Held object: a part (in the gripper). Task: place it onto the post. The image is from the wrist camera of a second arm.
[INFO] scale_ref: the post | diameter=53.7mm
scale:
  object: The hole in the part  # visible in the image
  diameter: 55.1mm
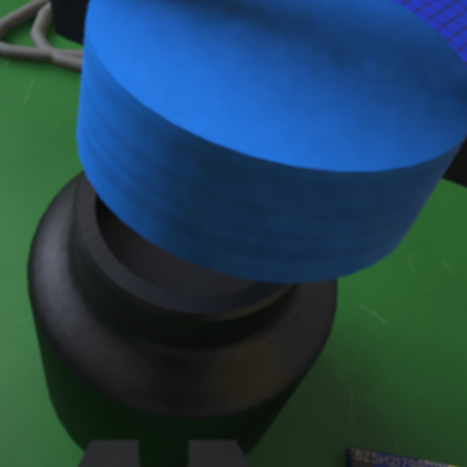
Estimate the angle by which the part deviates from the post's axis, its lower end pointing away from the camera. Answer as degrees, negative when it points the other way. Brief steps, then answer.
Lower end at (247, 147)
20 mm back along its center line: (279, 46)
If it were straight, that would be at (271, 58)
The difference has a component of 15.9 px farther from the camera
At about 4.43 px/mm, that's 15.9 / 4.43 = 3.6 mm
Its top leans asin(3.6 / 20) = 10° that way, so its lower end points closer to the camera
Final answer: -10
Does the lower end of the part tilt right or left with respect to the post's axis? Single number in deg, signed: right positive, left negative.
-2
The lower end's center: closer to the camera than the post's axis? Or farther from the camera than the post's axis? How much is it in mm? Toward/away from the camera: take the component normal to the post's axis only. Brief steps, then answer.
Lower end at (247, 147), post at (195, 204)
Gap along the axis ≈ 31.7 mm
Pushed straight on, it lands at (220, 244)
Its miss has a component of 32.6 px closer to the camera
Scale that way ≈ 3.87 px/mm
Offset = 32.6 / 3.87 = 8.4 mm
Final answer: 8.4 mm closer
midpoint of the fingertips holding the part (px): (263, 101)
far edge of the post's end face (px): (217, 121)
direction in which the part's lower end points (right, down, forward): [-0.15, 0.73, 0.67]
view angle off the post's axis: 36°
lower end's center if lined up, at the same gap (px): (216, 103)
